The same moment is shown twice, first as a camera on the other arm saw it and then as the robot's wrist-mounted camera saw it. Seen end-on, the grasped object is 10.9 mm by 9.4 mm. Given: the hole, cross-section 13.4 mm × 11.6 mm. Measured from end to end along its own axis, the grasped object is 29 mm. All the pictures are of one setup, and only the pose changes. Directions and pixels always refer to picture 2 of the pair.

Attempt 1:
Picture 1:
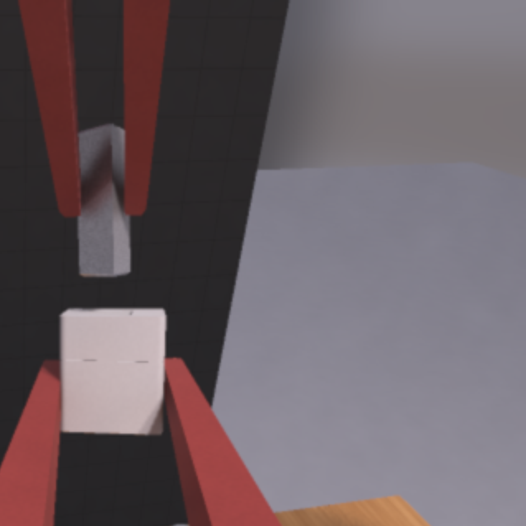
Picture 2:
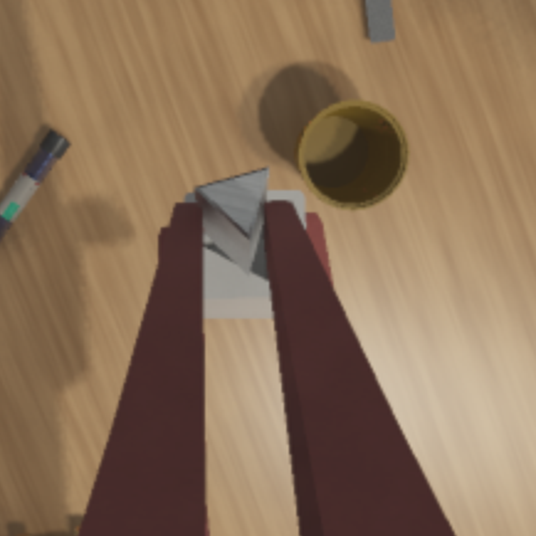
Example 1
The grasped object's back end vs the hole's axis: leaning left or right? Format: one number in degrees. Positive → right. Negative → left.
-2

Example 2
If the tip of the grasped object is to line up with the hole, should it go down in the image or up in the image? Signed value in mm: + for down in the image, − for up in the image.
-1

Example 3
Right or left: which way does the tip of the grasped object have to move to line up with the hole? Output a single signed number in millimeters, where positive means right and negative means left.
1
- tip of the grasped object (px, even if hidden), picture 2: (238, 240)
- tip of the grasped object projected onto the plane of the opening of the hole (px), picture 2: (237, 250)
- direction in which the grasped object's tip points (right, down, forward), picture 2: [0.12, 0.21, 0.97]

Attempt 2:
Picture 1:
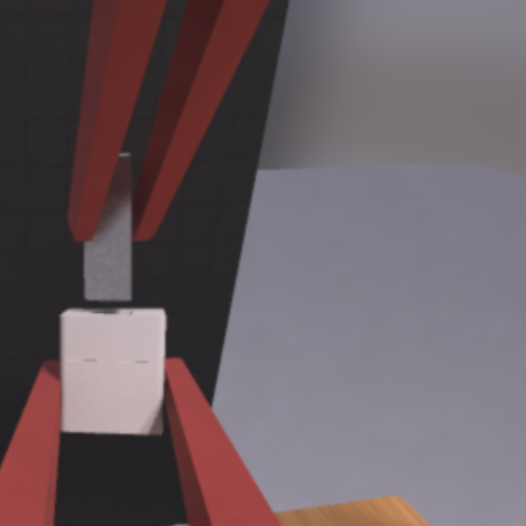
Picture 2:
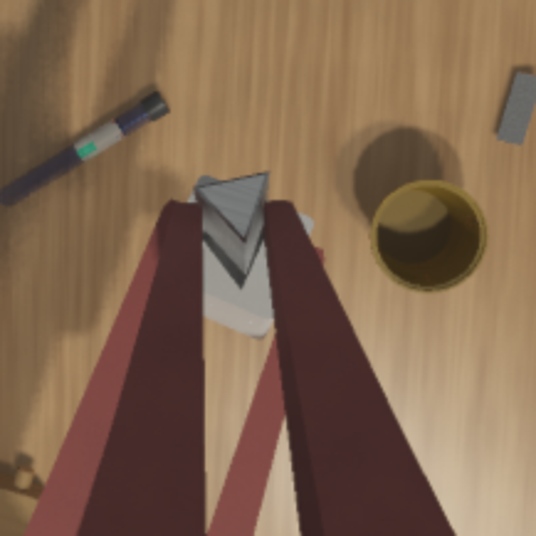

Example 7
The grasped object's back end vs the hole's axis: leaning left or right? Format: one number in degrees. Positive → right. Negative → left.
-3

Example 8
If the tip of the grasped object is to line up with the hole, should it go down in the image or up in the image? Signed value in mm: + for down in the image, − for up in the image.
1

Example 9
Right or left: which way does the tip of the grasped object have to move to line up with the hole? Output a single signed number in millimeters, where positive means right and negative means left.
0
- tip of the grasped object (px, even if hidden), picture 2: (238, 238)
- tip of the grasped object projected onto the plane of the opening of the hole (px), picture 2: (237, 242)
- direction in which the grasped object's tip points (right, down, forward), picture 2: [0.12, 0.19, 0.97]
